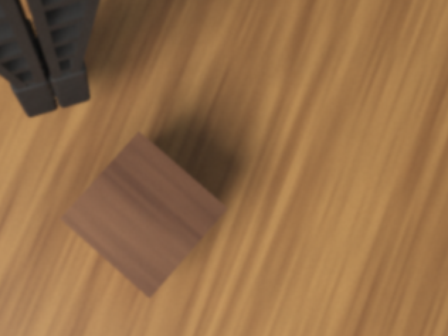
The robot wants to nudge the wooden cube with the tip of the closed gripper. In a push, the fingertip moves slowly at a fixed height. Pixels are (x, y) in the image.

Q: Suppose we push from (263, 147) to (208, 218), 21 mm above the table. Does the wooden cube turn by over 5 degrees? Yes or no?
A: Yes
